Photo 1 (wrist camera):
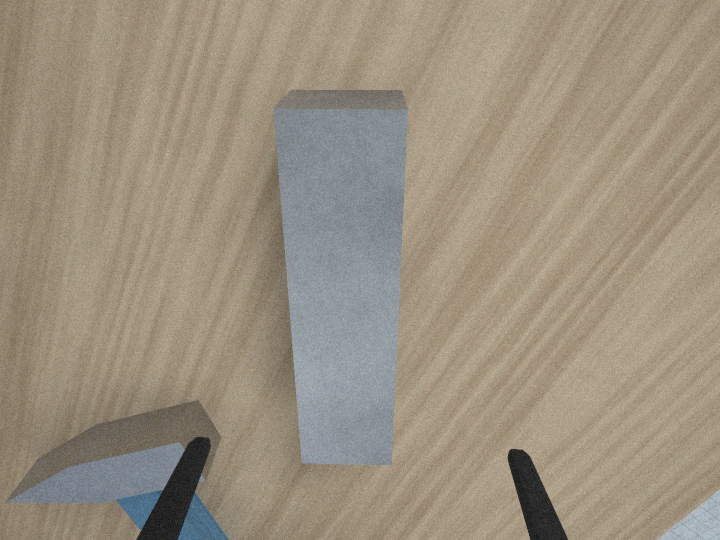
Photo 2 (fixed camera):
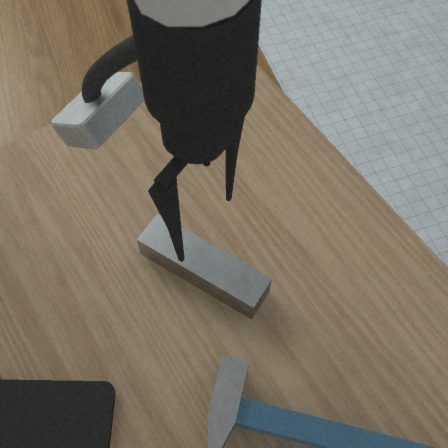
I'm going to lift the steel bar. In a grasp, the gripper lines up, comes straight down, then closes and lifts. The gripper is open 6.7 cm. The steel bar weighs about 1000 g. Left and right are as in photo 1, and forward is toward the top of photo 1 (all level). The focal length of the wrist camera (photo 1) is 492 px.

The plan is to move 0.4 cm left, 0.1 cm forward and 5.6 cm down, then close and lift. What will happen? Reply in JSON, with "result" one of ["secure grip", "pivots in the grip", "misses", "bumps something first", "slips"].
{"result": "secure grip"}

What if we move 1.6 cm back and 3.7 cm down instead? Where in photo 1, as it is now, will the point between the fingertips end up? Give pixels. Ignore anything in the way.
(362, 389)

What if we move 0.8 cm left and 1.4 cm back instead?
(325, 489)

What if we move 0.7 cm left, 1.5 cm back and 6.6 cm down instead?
(345, 330)

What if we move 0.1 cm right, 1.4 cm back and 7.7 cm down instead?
(366, 311)

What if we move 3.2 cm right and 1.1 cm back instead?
(497, 483)

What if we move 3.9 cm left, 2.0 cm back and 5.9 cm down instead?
(253, 352)

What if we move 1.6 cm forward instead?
(358, 396)

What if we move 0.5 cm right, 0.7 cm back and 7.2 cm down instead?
(378, 303)
